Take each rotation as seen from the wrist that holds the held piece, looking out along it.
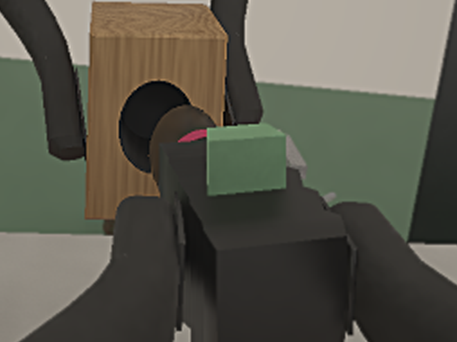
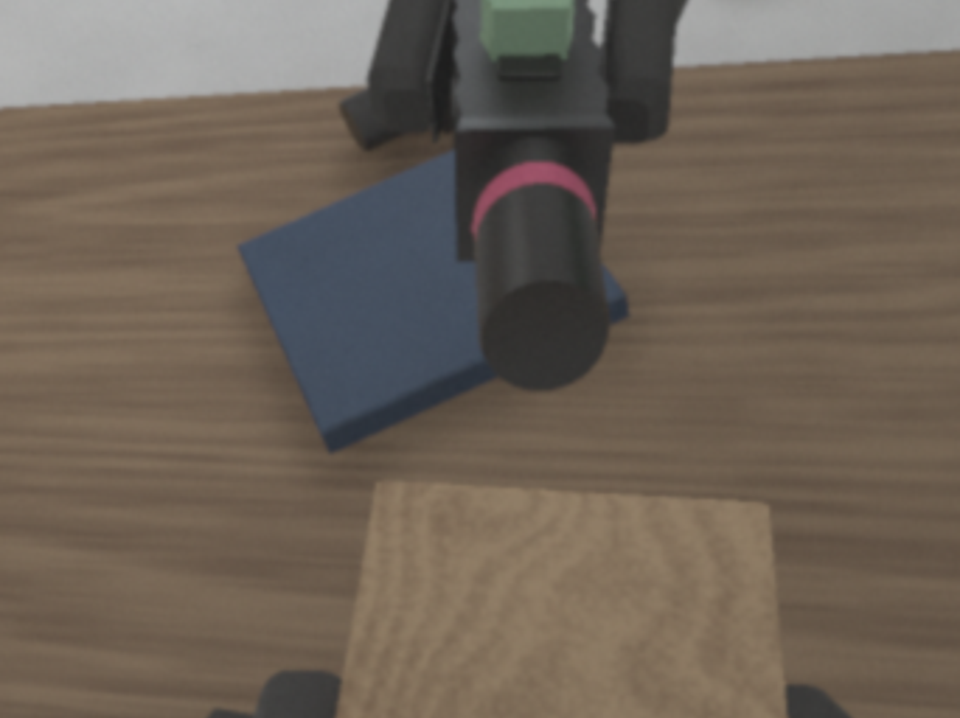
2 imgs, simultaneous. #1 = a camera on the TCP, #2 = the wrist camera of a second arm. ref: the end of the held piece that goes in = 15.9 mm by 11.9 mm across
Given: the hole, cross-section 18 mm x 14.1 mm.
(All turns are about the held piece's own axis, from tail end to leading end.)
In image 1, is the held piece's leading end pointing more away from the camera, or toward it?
Away
